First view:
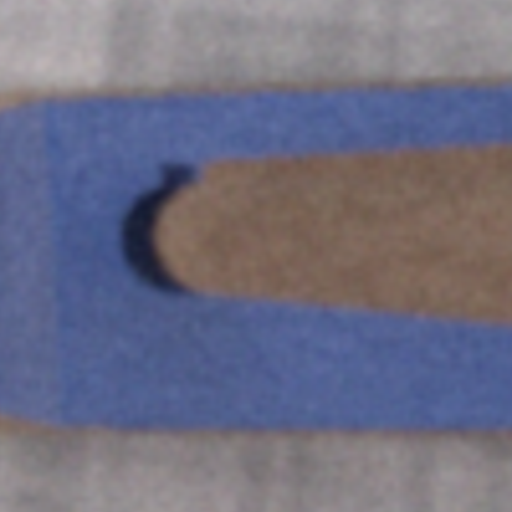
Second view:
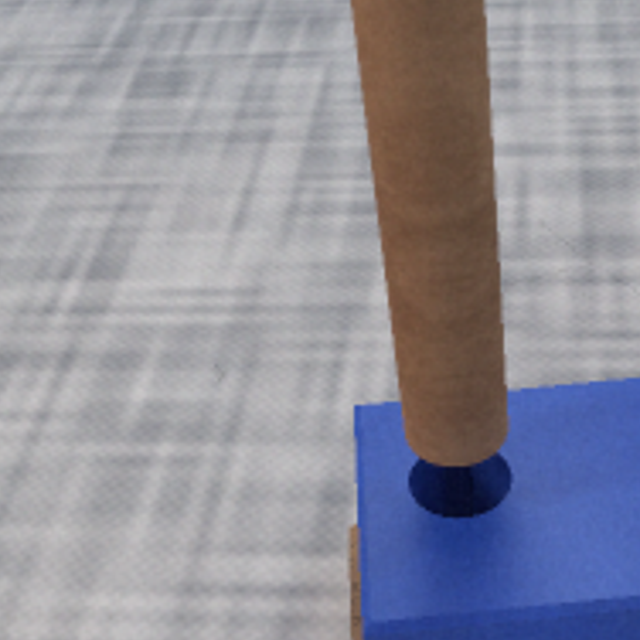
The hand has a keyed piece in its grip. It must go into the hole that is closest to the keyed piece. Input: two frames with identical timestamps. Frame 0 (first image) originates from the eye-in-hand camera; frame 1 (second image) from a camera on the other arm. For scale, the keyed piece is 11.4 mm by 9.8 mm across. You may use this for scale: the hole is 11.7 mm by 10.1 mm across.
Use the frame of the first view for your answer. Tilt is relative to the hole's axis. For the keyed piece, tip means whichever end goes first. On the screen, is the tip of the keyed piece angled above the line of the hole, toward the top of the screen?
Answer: Yes
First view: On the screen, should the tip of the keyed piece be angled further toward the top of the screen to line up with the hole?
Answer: No
